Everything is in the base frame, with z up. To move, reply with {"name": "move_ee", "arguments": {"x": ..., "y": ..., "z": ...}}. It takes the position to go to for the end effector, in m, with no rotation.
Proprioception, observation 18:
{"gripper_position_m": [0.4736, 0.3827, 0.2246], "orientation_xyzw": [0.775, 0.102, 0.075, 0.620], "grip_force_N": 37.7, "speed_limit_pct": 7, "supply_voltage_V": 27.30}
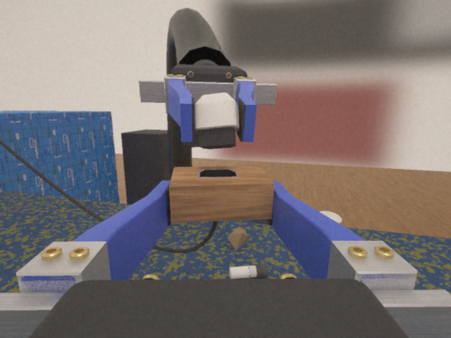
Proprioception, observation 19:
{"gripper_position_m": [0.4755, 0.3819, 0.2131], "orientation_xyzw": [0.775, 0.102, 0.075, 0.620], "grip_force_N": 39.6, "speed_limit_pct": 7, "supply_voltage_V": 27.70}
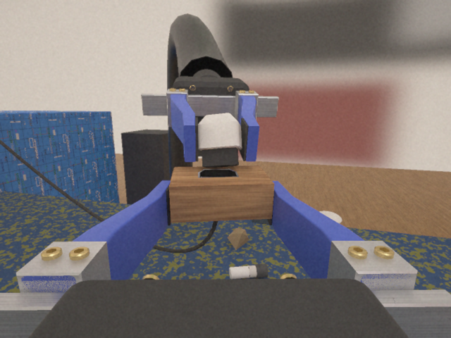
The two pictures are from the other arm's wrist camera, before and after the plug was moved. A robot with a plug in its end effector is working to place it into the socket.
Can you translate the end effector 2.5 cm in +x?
{"name": "move_ee", "arguments": {"x": 0.5005, "y": 0.3819, "z": 0.2131}}

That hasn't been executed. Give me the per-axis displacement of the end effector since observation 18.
[0.0019, -0.0008, -0.0115]

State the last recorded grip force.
39.6 N
